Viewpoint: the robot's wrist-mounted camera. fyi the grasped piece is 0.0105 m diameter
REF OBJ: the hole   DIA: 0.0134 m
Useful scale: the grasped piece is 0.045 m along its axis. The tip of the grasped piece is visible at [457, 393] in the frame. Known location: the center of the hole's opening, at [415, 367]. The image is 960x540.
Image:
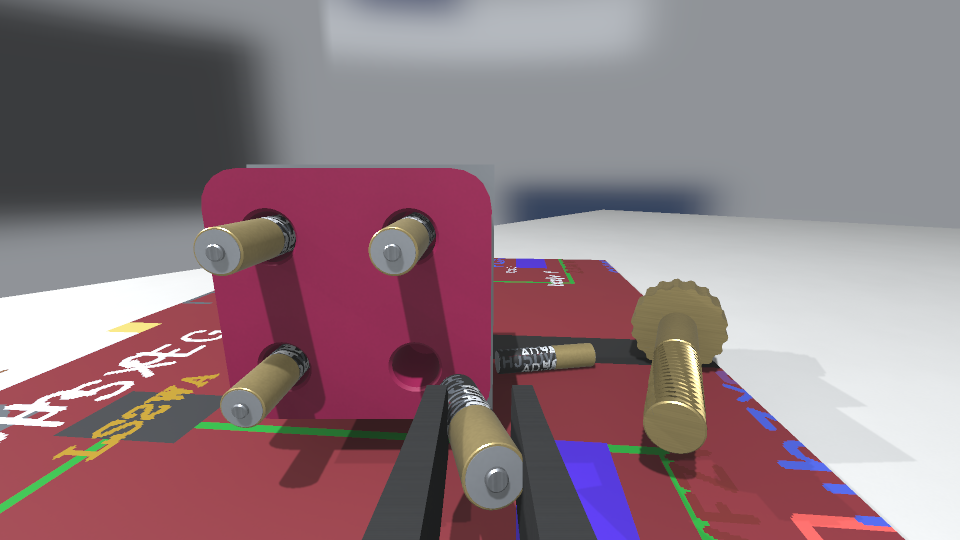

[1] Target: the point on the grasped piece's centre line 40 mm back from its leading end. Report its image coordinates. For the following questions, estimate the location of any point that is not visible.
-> [490, 465]
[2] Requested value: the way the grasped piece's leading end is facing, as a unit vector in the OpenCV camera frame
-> [-0.19, 0.00, 0.98]
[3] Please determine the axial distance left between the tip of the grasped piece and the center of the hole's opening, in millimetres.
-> 8.8 mm
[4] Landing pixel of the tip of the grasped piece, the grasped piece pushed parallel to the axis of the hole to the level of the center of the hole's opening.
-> [458, 377]
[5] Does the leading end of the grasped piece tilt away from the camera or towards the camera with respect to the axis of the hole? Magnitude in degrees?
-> Away, 16 degrees
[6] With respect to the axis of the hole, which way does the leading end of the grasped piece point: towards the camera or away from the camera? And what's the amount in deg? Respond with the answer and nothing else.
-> Away, 16 degrees
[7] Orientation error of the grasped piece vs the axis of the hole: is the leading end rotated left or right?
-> Left
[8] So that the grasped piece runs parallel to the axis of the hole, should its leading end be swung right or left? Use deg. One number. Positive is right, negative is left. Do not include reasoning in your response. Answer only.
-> 8
